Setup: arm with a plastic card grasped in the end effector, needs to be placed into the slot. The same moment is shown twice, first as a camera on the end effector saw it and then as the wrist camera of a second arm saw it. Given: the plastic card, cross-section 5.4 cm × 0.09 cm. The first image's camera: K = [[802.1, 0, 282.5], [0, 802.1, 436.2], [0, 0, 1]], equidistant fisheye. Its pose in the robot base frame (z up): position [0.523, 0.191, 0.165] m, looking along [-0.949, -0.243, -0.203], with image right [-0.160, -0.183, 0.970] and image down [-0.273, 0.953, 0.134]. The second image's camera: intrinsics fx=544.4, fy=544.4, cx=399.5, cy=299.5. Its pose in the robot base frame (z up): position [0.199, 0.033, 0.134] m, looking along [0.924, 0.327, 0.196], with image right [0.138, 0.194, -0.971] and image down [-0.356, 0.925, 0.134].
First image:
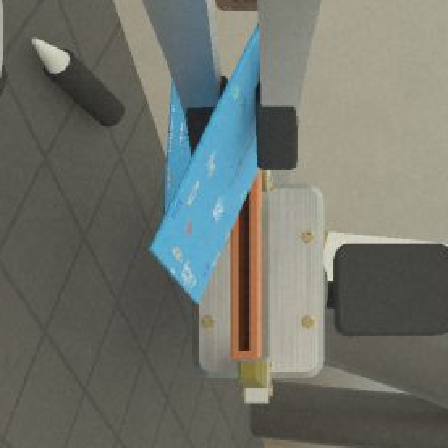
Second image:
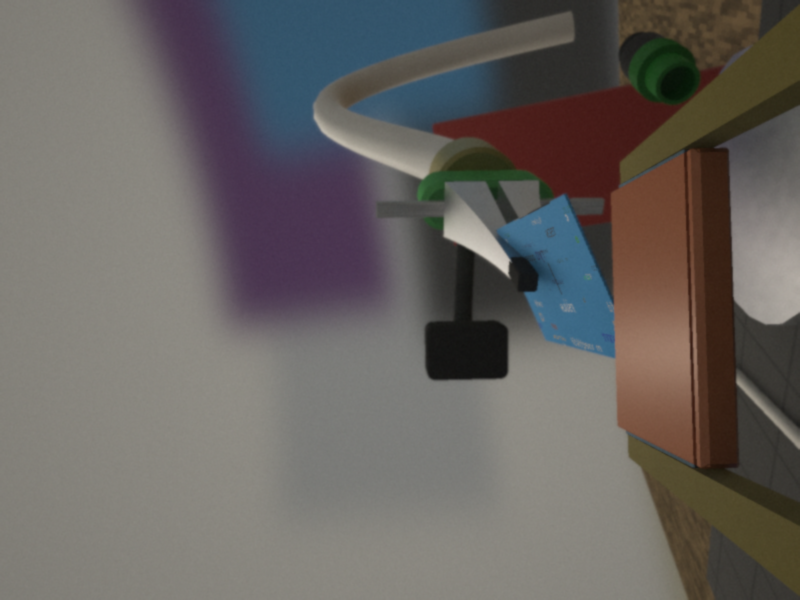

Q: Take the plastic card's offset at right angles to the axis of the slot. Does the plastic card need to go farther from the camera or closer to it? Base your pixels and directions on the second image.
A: Closer to the camera, by 0.9 mm.
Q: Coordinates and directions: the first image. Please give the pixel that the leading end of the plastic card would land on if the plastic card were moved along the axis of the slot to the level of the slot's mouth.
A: (243, 216)
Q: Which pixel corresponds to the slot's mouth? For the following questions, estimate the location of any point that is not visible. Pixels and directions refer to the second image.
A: (627, 308)
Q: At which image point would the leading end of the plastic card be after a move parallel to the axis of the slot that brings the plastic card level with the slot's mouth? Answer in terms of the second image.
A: (627, 275)
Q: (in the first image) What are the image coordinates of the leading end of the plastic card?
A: (239, 206)
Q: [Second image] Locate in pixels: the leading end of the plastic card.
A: (603, 279)
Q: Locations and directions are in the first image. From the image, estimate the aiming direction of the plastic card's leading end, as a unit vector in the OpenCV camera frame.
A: [-0.03, -0.08, 1.00]
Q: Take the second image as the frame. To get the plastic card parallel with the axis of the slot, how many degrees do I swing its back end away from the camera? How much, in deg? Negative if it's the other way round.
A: 2
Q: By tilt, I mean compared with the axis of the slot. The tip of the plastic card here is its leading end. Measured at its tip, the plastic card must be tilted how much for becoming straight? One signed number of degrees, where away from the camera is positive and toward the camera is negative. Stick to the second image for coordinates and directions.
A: -2°
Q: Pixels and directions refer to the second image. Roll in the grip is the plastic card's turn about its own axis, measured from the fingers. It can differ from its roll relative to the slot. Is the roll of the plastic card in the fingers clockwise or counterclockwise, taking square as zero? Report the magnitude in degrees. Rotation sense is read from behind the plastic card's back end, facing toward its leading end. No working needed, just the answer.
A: clockwise, 24°
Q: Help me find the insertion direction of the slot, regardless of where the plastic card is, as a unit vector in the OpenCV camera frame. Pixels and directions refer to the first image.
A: [0.00, -0.11, 0.99]
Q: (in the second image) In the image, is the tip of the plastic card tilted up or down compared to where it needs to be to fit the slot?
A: down
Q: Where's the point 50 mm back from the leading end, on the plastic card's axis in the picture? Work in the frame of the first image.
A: (234, 152)
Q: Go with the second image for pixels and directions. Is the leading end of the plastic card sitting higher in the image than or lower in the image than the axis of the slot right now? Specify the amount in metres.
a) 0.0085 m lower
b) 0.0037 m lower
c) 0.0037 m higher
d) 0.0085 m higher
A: d
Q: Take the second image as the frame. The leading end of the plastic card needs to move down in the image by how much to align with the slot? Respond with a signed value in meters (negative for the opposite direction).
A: 0.0085
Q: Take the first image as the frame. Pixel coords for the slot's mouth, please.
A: (244, 247)
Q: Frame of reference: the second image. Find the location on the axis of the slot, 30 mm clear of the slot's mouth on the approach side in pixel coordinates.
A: (585, 309)
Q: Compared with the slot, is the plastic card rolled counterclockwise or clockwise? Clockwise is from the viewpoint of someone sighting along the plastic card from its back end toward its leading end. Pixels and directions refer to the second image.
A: clockwise
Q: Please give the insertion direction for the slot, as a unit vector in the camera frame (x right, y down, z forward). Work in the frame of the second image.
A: [0.02, -0.02, -1.00]
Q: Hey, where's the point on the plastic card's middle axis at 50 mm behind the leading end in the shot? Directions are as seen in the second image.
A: (547, 283)
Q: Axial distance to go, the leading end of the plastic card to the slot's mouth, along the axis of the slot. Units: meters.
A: 0.0161 m
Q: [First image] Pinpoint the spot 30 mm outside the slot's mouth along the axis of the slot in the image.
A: (238, 231)
